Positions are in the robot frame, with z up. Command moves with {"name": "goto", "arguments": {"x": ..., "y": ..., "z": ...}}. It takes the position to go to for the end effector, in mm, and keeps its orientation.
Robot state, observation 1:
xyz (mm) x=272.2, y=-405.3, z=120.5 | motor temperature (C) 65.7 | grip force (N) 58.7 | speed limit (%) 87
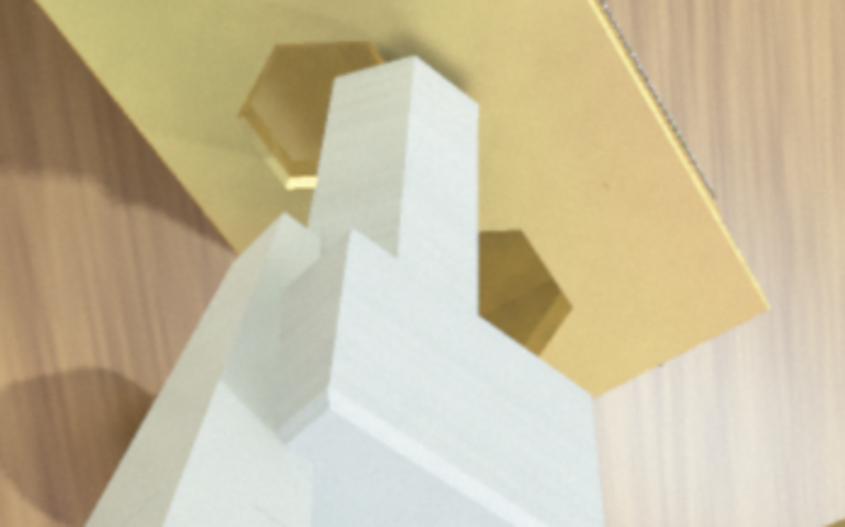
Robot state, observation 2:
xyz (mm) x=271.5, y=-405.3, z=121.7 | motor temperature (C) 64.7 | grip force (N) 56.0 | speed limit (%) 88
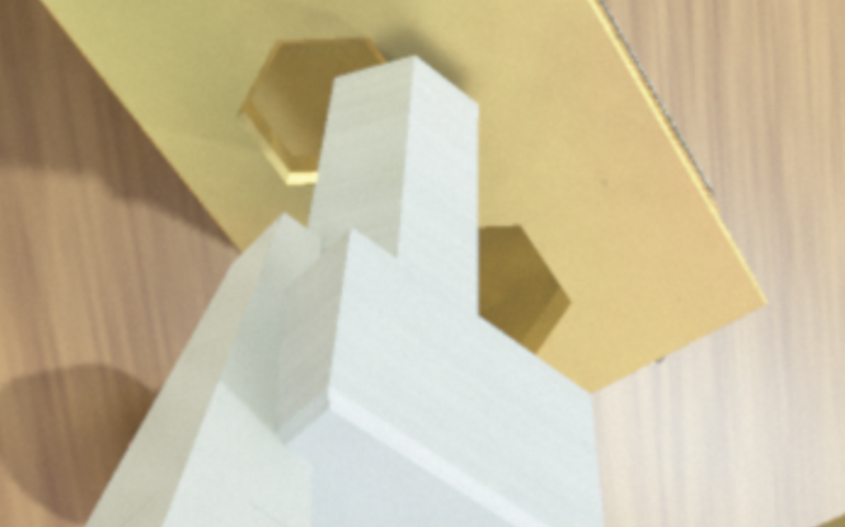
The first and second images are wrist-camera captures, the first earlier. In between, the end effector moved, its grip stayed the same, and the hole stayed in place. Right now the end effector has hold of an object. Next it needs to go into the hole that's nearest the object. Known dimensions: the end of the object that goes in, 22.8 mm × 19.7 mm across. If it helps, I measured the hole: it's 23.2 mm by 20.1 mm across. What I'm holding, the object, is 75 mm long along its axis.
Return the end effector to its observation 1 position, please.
{"name": "goto", "arguments": {"x": 272.2, "y": -405.3, "z": 120.5}}
